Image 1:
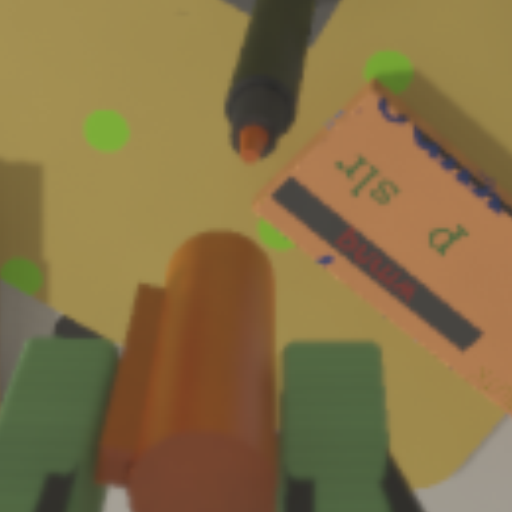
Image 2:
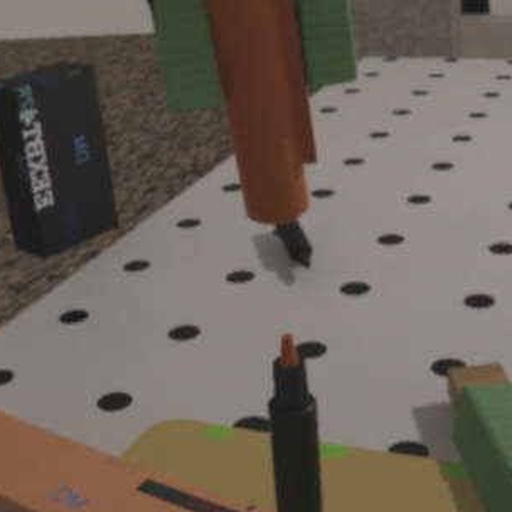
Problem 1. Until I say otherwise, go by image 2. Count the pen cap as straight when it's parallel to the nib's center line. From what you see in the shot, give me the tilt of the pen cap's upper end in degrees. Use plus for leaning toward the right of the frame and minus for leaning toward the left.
-4.0°
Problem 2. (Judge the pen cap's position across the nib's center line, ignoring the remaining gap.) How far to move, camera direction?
2.8 mm toward the camera.
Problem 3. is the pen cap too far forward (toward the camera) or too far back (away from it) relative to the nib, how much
too far back, 2.8 mm
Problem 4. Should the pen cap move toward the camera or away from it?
toward
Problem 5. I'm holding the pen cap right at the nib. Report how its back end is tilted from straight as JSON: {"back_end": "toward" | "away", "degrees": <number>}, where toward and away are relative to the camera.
{"back_end": "toward", "degrees": 9.1}
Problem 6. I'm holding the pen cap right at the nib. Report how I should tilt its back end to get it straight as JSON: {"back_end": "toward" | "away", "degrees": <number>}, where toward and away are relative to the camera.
{"back_end": "away", "degrees": 9.1}
